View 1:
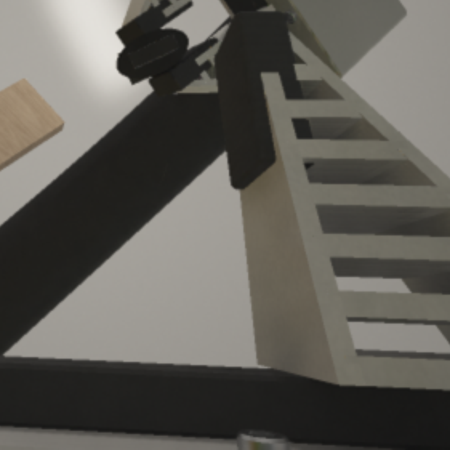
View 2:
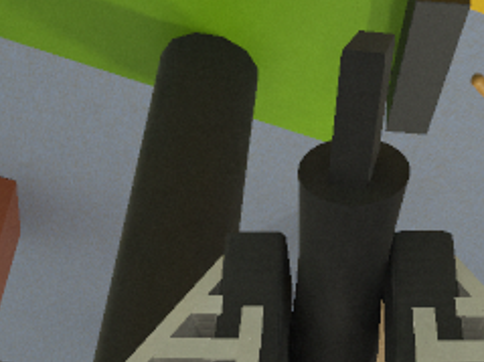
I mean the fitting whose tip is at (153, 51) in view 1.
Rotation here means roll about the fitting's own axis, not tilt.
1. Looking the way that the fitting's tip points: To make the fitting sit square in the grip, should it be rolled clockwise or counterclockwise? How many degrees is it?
9° clockwise
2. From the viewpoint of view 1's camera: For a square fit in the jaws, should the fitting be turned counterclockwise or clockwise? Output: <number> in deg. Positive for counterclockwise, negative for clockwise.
9
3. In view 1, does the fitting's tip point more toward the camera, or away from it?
Toward
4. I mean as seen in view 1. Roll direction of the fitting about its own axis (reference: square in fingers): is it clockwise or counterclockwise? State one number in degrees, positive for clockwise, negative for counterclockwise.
9
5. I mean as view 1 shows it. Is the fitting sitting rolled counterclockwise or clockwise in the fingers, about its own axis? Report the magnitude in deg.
9° clockwise
